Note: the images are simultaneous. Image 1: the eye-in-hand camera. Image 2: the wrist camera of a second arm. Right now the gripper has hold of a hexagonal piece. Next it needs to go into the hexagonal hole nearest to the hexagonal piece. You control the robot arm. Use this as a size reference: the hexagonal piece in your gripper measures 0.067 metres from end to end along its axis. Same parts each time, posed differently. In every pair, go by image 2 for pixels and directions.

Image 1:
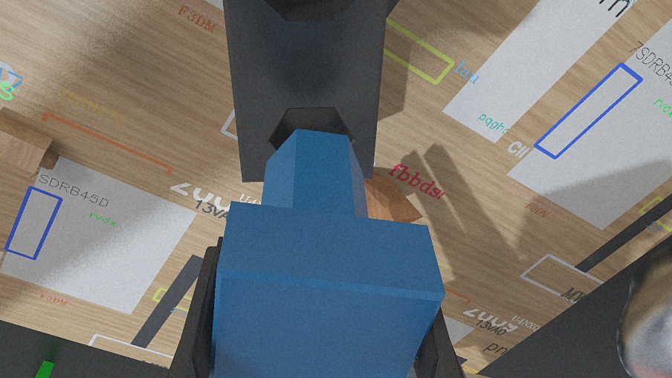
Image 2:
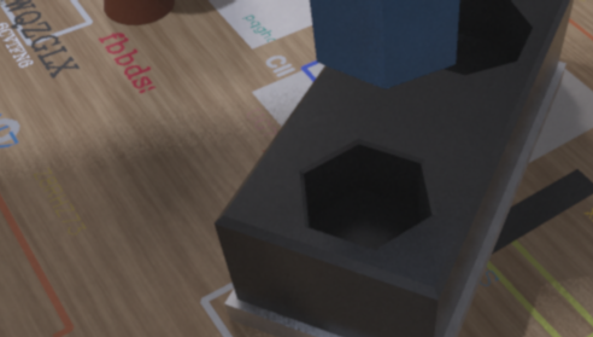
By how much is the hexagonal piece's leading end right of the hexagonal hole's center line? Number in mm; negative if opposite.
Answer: 4.4
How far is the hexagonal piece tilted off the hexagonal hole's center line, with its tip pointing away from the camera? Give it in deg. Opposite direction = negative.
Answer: -3
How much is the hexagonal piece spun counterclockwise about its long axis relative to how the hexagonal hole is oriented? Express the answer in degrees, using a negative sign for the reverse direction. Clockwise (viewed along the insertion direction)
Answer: -9
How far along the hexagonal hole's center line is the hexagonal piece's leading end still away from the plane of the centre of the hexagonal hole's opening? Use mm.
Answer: 30.2 mm

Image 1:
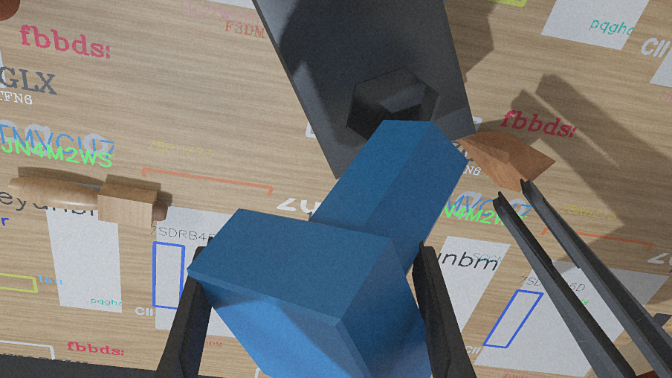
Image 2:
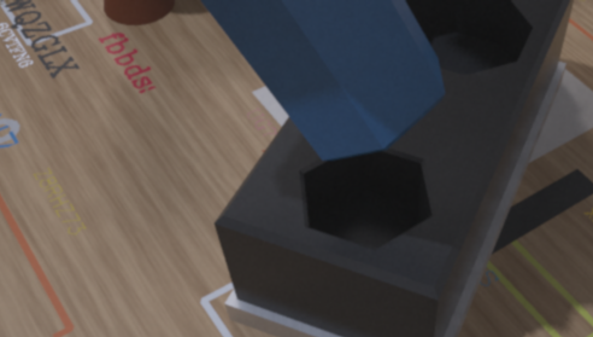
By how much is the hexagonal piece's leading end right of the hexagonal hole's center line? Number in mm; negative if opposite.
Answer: 3.7
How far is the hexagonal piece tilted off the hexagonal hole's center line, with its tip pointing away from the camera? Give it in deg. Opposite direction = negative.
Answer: -15
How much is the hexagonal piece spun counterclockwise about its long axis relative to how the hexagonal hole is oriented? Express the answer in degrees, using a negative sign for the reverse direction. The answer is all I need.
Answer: -1
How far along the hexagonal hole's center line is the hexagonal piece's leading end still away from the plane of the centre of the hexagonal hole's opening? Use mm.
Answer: 25.0 mm

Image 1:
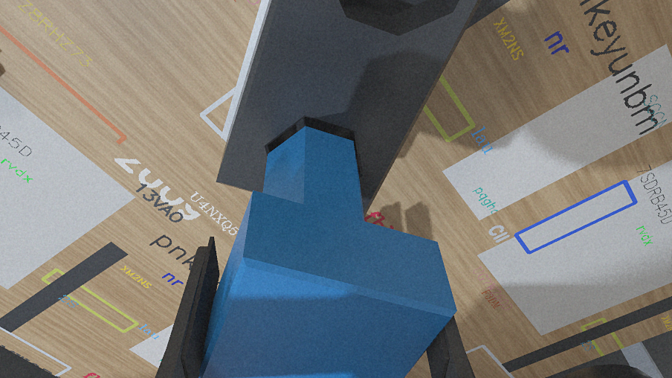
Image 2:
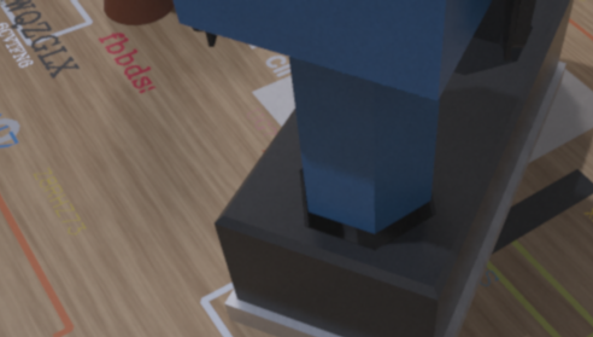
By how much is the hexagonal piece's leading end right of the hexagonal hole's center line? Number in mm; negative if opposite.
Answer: -0.1
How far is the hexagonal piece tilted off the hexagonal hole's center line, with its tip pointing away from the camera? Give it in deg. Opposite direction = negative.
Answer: 0
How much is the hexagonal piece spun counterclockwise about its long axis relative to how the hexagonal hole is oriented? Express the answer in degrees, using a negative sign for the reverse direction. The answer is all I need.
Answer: 0
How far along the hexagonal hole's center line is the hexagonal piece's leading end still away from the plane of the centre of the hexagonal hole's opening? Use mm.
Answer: 2.7 mm

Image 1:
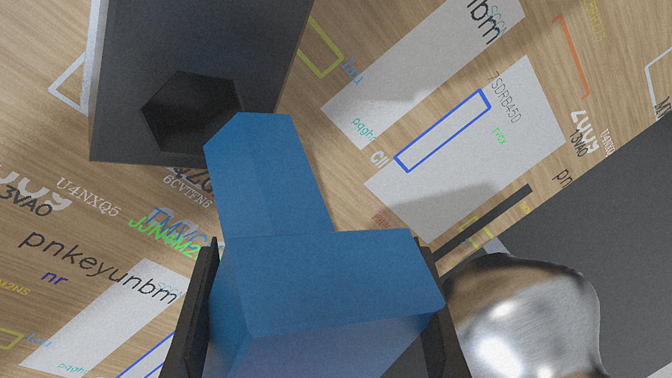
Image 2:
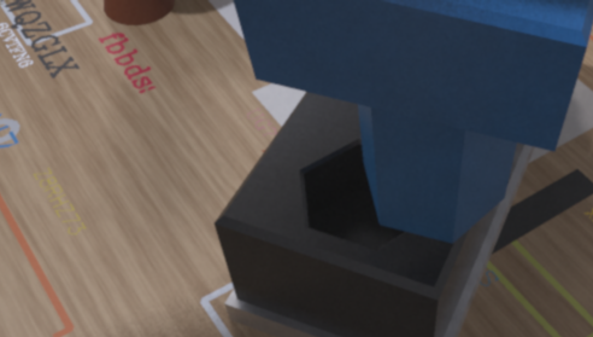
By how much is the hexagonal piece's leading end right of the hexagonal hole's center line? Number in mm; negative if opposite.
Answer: 13.8
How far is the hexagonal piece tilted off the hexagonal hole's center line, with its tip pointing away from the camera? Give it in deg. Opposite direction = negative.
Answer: 9
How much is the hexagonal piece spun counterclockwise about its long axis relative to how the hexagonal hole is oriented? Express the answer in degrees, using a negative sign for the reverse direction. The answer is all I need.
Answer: 5
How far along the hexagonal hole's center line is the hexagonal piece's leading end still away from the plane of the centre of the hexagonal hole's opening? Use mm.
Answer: 9.5 mm
